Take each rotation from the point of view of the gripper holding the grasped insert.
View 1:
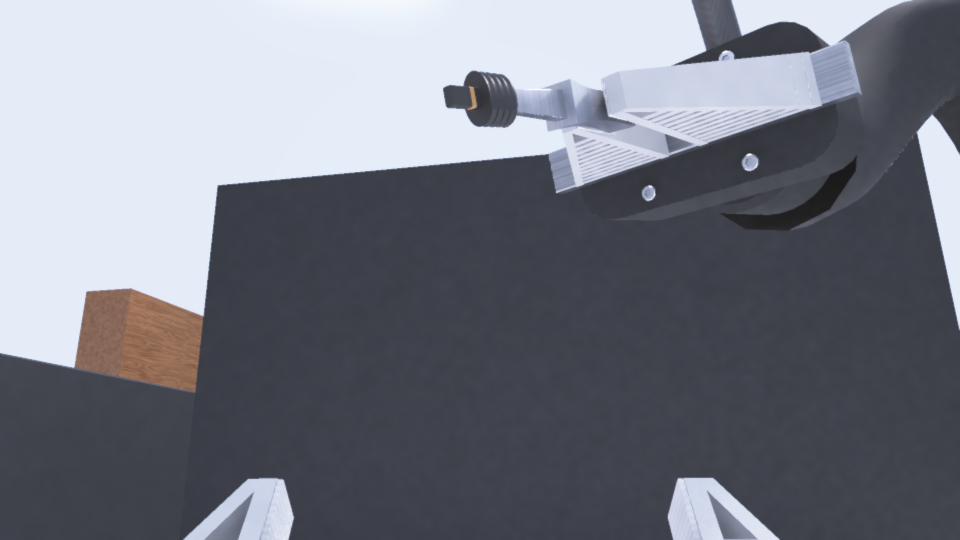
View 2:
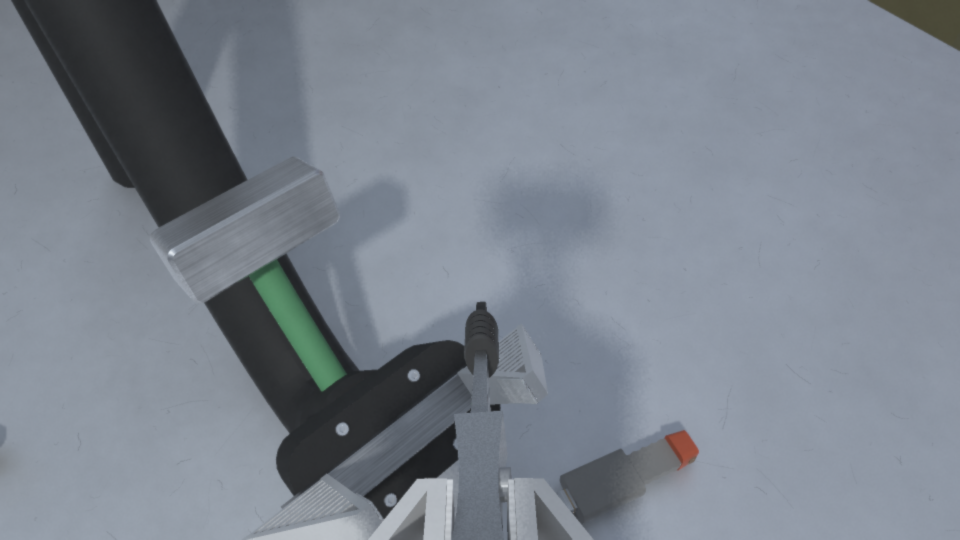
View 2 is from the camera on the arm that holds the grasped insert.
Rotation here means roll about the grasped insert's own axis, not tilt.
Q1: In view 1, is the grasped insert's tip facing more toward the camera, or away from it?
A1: toward

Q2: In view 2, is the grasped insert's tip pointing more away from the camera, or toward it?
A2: away
